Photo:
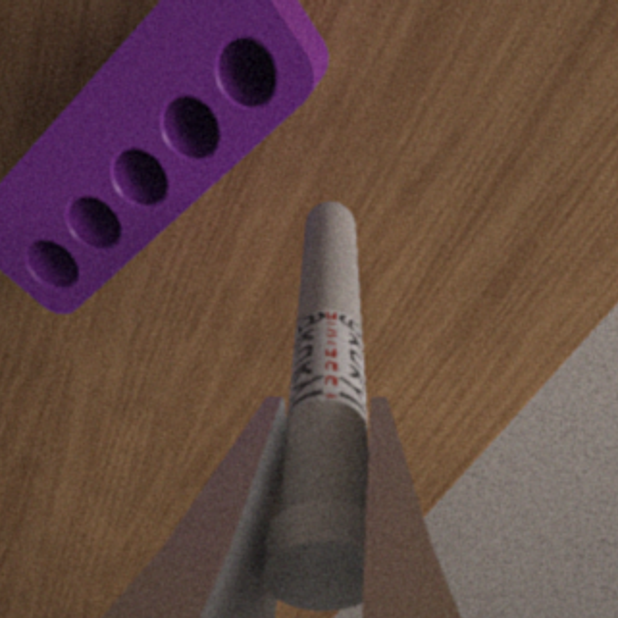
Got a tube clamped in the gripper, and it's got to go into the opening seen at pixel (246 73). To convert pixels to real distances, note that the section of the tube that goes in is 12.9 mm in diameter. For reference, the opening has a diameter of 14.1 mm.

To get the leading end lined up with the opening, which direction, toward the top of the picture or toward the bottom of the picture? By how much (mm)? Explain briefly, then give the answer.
Leading end at (330, 225), opening at (246, 73)
Gap along the axis ≈ 14.3 mm
Pushed straight in, it lands at (334, 209)
Its miss has a component of 135.6 px toward the bottom of the picture
Scale that way ≈ 4.29 px/mm
Offset = 135.6 / 4.29 = 31.6 mm
Answer: up, 31.6 mm
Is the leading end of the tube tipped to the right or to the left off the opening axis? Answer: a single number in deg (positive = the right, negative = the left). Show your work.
Leading end at (330, 225)
50 mm back along its center line: (328, 328)
If it were straight, that would be at (312, 306)
The difference has a component of 14.2 px to the right
At about 5.09 px/mm, that's 14.2 / 5.09 = 2.8 mm
Its tail end leans asin(2.8 / 50) = 3° that way, so its leading end points to the left
Answer: -3
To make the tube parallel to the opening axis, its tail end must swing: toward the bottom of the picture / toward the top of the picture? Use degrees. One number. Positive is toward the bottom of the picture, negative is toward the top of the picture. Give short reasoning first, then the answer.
Leading end at (330, 225)
50 mm back along its center line: (328, 328)
If it were straight, that would be at (312, 306)
The difference has a component of 22.5 px toward the bottom of the picture
At about 4.76 px/mm, that's 22.5 / 4.76 = 4.7 mm
Its tail end leans asin(4.7 / 50) = 5° that way, so its leading end points toward the top of the picture
Answer: -5
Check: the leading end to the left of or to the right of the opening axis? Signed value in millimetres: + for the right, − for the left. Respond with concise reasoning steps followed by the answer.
Leading end at (330, 225), opening at (246, 73)
Gap along the axis ≈ 14.3 mm
Pushed straight in, it lands at (334, 209)
Its miss has a component of 75.4 px to the right
Scale that way ≈ 3.8 px/mm
Offset = 75.4 / 3.8 = 19.8 mm
Answer: 19.8
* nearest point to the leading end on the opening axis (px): (235, 80)
